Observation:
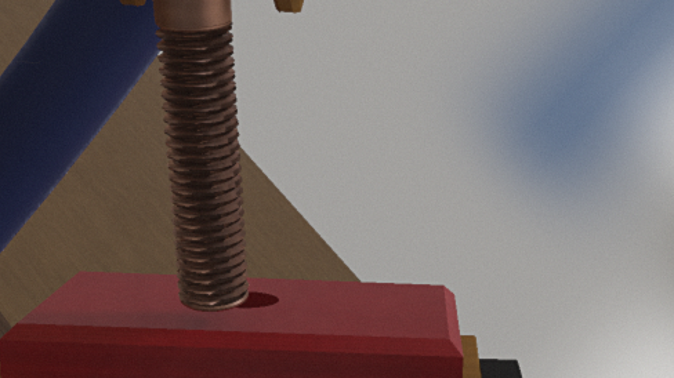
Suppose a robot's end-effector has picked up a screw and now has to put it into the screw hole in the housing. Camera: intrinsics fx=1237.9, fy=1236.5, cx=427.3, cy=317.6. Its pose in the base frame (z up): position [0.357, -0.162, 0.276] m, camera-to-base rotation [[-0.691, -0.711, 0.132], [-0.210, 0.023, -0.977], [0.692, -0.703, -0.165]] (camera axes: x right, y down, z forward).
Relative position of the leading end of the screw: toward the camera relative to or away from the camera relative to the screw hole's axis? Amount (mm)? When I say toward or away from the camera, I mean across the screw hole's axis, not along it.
Toward, 7.9 mm
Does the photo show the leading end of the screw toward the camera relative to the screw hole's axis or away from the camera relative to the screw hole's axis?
Toward
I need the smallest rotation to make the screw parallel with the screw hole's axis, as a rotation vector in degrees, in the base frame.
[9, 1, -8]
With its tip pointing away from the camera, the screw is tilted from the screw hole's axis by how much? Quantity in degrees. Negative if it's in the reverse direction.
12
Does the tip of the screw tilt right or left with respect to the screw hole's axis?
Right
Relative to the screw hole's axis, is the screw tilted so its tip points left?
No
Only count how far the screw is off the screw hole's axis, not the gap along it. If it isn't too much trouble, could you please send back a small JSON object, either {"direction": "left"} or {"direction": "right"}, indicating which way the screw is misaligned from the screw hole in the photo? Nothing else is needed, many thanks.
{"direction": "left"}
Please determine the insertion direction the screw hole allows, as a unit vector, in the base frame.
[-0.63, -0.21, -0.75]
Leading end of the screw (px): (214, 297)
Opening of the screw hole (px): (244, 299)
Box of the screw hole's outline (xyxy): [208, 291, 279, 308]
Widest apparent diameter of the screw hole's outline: 70 px
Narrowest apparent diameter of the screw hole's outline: 17 px
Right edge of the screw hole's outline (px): (279, 299)
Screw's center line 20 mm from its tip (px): (197, 65)
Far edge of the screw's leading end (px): (214, 283)
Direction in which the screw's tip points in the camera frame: [-0.01, 0.89, 0.45]
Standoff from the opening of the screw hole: 2.1 mm
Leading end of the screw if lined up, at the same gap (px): (244, 277)
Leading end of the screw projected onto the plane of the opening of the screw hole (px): (214, 321)
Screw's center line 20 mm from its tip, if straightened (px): (213, 57)
